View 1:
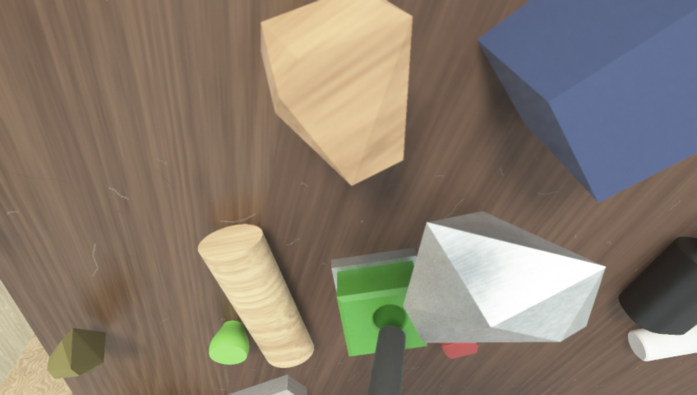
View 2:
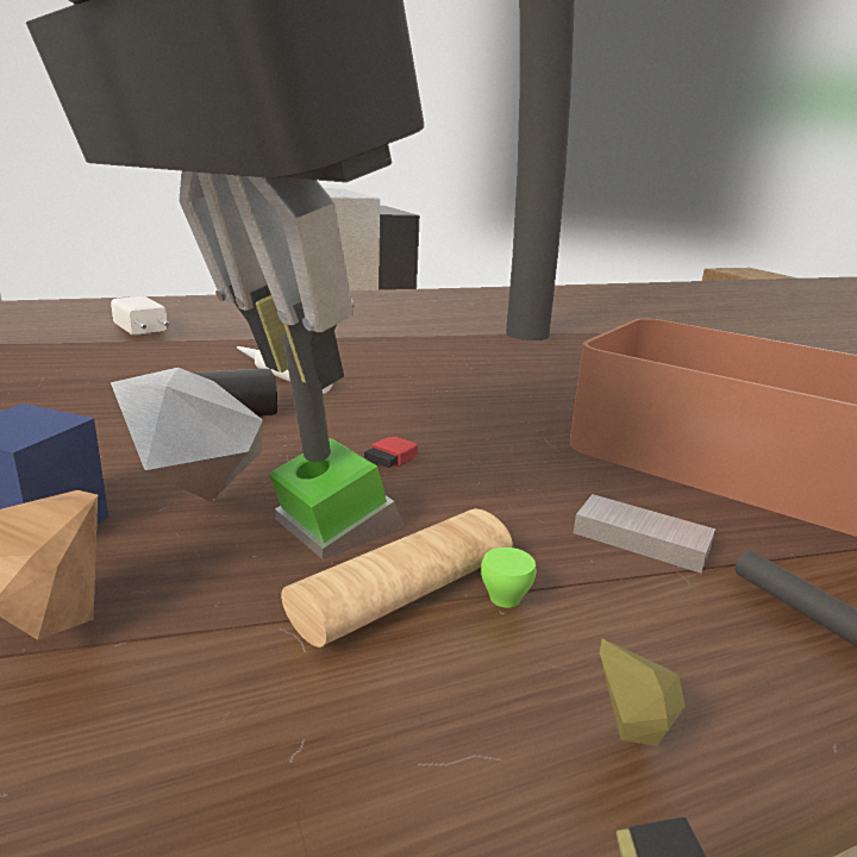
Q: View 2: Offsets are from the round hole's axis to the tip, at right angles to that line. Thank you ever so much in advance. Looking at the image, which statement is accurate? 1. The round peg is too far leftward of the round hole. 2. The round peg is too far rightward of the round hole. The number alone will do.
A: 2
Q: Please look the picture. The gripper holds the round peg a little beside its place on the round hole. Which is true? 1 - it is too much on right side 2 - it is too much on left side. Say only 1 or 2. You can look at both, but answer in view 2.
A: 1
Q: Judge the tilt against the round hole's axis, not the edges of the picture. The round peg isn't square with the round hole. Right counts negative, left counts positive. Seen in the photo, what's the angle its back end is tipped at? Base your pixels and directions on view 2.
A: -6°
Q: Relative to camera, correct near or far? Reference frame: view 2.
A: Near
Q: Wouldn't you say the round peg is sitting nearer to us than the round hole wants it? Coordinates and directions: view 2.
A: No
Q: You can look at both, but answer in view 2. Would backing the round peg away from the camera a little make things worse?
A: Yes
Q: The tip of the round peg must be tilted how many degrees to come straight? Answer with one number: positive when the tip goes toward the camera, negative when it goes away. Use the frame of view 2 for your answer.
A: +12°
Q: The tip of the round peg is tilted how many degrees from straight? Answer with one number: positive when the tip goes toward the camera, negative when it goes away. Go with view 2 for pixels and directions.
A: -12°
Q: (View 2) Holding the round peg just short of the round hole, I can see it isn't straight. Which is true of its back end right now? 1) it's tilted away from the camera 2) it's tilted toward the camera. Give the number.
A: 2
